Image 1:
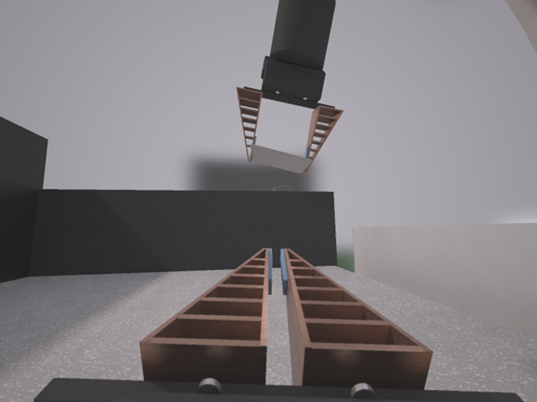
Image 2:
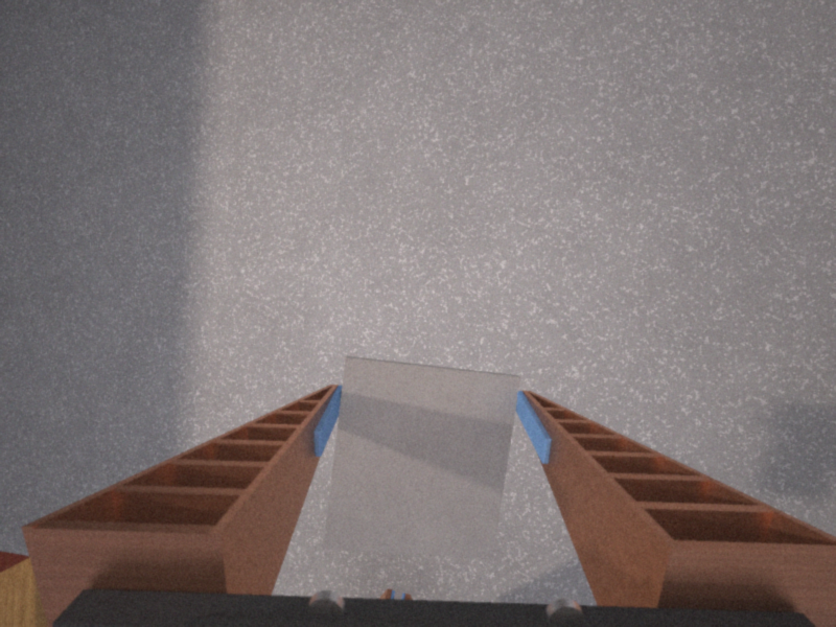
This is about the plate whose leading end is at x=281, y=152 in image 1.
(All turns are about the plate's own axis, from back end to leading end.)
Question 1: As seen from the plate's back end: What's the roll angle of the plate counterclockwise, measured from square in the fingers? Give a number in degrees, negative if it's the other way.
5
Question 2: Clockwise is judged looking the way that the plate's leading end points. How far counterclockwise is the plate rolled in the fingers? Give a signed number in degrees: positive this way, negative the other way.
5
